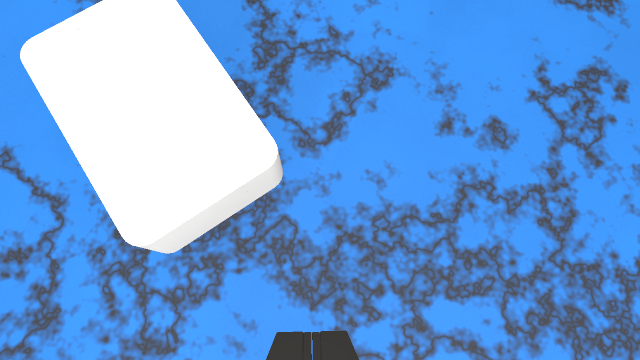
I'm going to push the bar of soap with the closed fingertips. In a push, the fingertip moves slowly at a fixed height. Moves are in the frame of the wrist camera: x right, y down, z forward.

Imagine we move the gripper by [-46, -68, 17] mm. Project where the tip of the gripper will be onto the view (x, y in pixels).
[177, 135]

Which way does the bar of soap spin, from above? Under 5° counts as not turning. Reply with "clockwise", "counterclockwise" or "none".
none

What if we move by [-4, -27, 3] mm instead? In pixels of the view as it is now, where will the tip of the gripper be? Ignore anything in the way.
[300, 266]

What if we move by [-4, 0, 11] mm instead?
[301, 341]
